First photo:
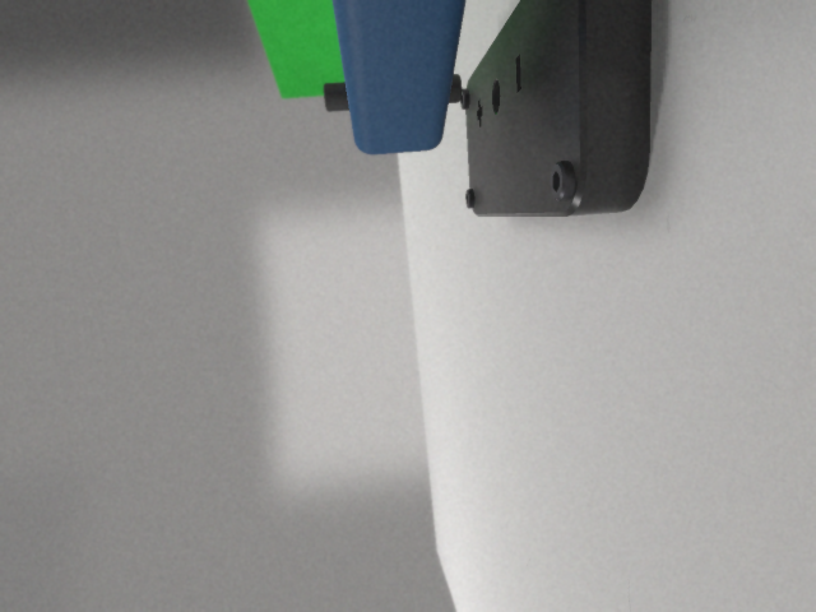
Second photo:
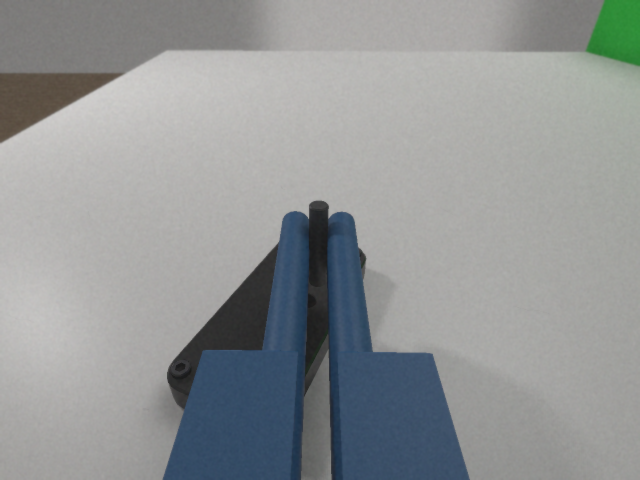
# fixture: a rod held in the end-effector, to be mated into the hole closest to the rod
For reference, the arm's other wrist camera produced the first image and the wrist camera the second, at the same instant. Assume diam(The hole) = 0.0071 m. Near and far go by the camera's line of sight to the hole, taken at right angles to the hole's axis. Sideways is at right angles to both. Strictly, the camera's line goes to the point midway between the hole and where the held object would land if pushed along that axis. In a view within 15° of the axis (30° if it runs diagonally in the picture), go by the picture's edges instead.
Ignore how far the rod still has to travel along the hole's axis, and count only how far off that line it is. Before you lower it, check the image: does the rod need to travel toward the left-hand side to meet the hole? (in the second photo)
Yes
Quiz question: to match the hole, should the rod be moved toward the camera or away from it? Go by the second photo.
Toward it
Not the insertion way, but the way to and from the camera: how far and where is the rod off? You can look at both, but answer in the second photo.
1.5 mm too far from the camera
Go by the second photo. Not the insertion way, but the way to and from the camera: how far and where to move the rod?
1.5 mm closer to the camera
